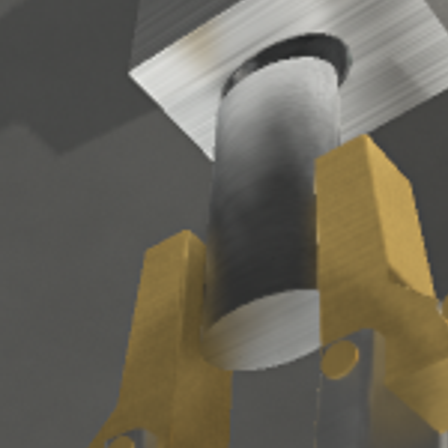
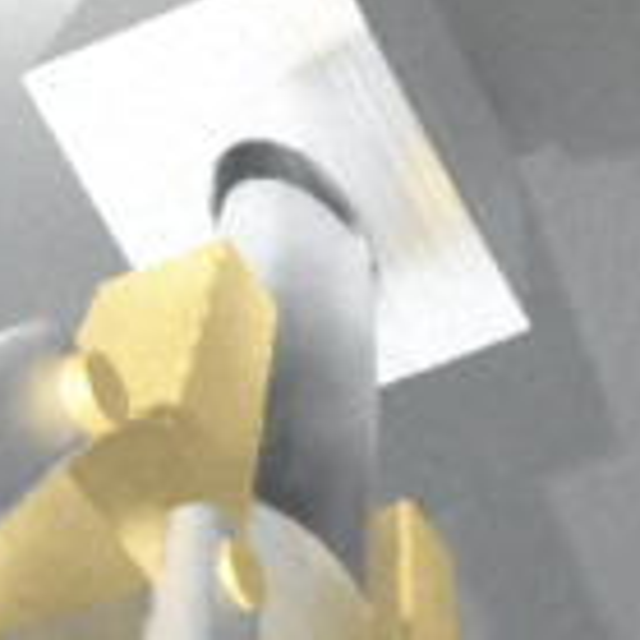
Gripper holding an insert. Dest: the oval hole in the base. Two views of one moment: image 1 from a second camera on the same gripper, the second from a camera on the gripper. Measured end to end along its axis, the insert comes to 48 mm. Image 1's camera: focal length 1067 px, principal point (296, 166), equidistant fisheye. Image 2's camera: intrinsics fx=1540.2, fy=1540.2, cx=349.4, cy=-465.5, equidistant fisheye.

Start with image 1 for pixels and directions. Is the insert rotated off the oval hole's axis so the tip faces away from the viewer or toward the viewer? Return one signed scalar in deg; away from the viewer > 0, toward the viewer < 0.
-2.8

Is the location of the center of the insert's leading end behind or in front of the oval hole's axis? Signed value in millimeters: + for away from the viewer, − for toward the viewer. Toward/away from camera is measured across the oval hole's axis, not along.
+1

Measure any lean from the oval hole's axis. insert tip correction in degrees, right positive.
-2.1

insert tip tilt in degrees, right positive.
2.1

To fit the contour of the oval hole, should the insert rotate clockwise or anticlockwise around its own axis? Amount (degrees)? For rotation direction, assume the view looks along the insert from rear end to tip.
Clockwise, 1.6°

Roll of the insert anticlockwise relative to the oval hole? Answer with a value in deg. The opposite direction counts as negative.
+1.6
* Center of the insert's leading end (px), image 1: (275, 98)
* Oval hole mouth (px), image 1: (285, 81)
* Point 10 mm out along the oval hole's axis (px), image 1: (287, 117)
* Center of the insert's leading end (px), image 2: (299, 268)
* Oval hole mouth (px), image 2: (292, 238)
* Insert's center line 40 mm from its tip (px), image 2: (272, 525)
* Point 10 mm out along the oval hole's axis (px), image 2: (281, 286)
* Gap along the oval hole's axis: 3 mm
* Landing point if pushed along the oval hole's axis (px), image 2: (302, 254)
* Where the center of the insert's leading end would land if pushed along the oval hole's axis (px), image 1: (275, 87)

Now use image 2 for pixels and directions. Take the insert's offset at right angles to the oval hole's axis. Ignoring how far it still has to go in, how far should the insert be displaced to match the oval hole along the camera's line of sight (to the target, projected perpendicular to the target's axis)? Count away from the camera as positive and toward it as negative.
-2 mm

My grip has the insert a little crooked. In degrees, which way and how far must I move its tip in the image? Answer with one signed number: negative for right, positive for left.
-3.0°

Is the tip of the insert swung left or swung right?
It's swung left.
